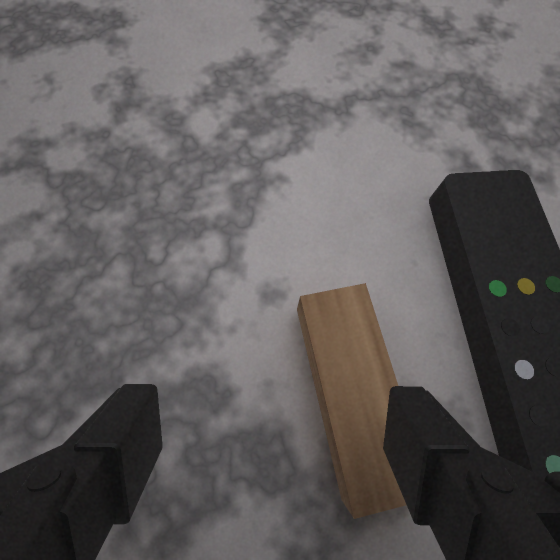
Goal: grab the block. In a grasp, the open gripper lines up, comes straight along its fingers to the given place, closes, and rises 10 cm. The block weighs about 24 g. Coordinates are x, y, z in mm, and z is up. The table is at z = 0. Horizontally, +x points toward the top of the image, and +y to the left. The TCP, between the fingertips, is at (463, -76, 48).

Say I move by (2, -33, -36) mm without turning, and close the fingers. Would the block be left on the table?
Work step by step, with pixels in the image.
Open fingertips: (282, 405) and (441, 407)
Their height above the table: 12 mm
Way in: clear.
The fingers overlap it by 16 mm from their tips.
Width at the pads: 31 mm
Once gripped, the pads press on it head-on.
Weight: about 24 g
Center of mass: (354, 387)
The pads can hold that.
Answer: No
